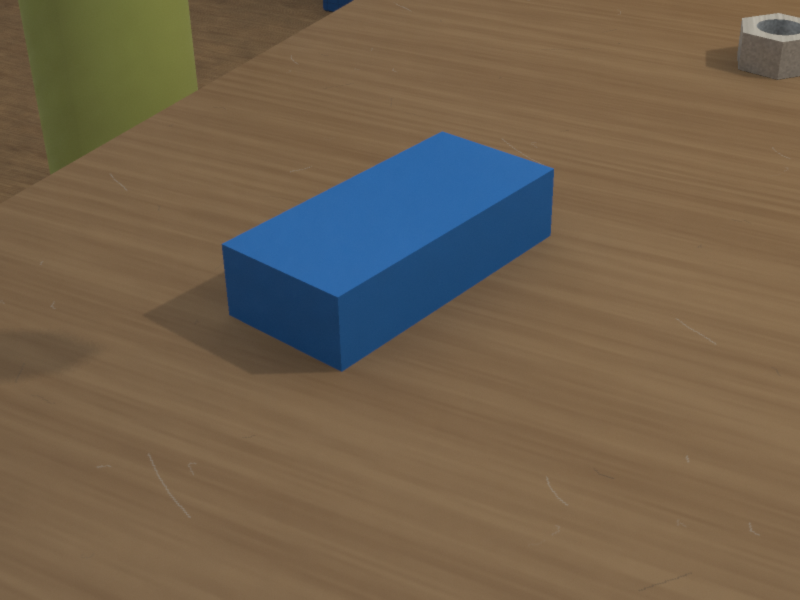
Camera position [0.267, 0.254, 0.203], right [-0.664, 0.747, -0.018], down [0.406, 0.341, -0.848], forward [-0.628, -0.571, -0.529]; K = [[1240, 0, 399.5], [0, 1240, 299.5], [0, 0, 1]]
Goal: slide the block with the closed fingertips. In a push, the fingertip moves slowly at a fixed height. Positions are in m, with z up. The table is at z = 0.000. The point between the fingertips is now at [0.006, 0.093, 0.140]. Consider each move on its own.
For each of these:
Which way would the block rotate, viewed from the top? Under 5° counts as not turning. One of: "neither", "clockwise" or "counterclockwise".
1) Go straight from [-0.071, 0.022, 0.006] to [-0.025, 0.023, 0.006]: neither
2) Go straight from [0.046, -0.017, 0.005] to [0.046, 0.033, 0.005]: counterclockwise
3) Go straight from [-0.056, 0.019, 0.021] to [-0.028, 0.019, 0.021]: neither
